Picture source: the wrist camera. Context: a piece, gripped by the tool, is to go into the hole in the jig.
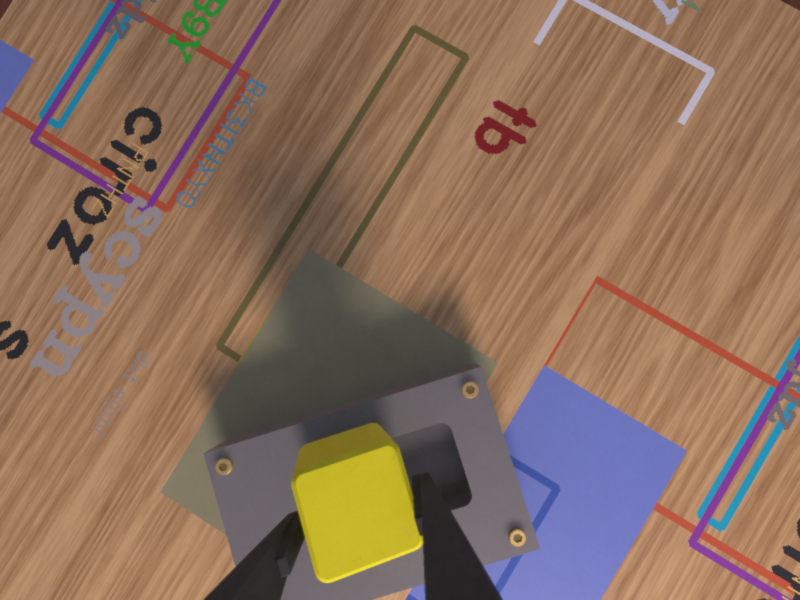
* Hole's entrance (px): (421, 474)
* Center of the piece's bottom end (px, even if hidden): (350, 475)
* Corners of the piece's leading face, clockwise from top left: (300, 449), (377, 424), (398, 500), (322, 528)
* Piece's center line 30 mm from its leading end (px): (357, 504)
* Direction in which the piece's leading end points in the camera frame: [-0.15, 0.12, 0.98]
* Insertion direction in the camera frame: [0.04, 0.05, 1.00]
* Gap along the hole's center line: 6.5 mm
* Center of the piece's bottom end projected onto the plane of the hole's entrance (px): (353, 468)
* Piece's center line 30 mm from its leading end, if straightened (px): (332, 514)
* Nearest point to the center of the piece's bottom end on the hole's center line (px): (421, 480)
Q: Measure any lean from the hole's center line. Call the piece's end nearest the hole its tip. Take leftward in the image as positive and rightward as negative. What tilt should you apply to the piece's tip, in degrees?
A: -10°
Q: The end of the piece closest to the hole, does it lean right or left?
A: It leans left.
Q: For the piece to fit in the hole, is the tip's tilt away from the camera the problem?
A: Yes
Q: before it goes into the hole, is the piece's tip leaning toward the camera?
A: no
